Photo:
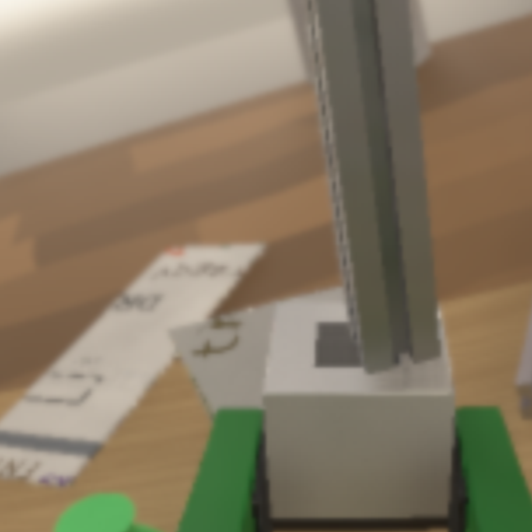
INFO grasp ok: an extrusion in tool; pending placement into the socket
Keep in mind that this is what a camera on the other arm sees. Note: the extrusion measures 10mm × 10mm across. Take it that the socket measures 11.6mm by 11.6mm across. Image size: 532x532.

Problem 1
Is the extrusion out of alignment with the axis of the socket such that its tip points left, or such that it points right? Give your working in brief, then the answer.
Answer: Tip at [394, 345]
30 mm back along its center line: [370, 137]
If it were straight, that would be at [397, 128]
The difference has a component of 27.1 px left
At about 8.45 px/mm, that's 27.1 / 8.45 = 3.2 mm
Its tail end leans asin(3.2 / 30) = 6° that way, so its tip points right
So: right
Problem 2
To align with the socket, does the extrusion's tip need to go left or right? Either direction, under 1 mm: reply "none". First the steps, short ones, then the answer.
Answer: Tip at [394, 345], socket at [358, 343]
Gap along the axis ≈ 1.5 mm
Pushed straight in, it lands at [394, 354]
Its miss has a component of 36.0 px right
Scale that way ≈ 7.46 px/mm
Offset = 36.0 / 7.46 = 4.8 mm
So: left
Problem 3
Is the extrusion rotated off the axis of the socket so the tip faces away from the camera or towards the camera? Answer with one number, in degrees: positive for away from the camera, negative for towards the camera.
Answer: +5
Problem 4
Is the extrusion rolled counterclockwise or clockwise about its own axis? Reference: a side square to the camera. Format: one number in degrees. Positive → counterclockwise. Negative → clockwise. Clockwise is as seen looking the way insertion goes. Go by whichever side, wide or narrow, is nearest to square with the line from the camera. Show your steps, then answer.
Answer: Across its tip, its midline runs from [357, 353] to [430, 336]
Square to the camera, that would run from [356, 349] to [431, 340]
So it's rolled about 11° counterclockwise
So: +11
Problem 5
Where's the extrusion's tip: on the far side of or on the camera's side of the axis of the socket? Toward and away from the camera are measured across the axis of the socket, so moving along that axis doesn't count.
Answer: camera's side
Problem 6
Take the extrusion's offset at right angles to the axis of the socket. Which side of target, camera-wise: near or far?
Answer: Near.
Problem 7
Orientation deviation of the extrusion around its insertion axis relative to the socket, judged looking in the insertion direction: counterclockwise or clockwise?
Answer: counterclockwise
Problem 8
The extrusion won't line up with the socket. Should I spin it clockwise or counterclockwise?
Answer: Spin it 12° clockwise.
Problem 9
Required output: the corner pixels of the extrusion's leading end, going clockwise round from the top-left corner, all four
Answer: [349, 333], [420, 317], [441, 357], [366, 375]
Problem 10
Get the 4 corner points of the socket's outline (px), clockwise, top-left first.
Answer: [317, 322], [399, 322], [403, 366], [314, 366]
